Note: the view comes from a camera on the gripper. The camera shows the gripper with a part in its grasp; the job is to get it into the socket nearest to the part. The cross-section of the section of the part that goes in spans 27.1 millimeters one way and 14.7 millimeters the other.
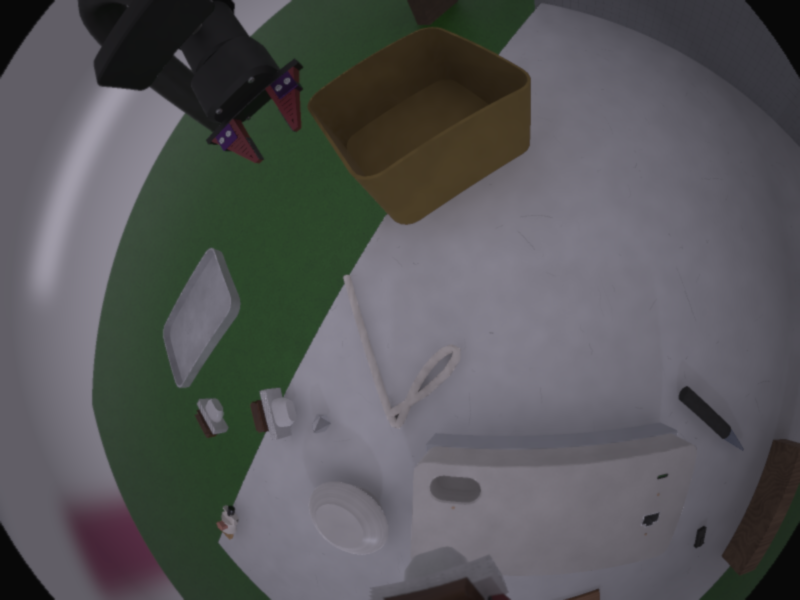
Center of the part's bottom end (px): (434, 557)
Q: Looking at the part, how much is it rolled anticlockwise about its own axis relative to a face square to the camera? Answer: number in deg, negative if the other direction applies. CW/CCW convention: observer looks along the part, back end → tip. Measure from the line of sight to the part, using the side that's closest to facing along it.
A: 19
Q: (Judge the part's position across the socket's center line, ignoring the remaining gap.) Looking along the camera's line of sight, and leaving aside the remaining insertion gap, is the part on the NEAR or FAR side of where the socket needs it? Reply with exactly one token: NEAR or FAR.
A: FAR
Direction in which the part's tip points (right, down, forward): [0.02, 0.02, 1.00]
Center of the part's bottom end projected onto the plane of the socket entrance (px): (456, 504)
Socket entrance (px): (454, 490)
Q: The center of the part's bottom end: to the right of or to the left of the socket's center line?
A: Right
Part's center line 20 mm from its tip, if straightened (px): (420, 587)
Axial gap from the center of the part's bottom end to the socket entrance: 50.4 mm
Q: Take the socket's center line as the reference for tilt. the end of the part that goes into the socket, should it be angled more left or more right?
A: right
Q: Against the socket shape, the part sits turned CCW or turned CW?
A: CCW
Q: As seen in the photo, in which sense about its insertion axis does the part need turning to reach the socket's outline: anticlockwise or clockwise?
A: clockwise
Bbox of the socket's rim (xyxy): [429, 476, 480, 503]
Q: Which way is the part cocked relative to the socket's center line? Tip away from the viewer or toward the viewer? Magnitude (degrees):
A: Toward, 4°
